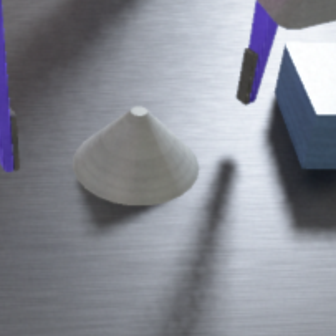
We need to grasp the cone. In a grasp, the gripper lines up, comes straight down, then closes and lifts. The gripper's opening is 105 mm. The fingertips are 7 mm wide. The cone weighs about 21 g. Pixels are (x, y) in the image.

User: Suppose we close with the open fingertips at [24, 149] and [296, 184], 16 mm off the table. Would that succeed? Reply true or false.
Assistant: false
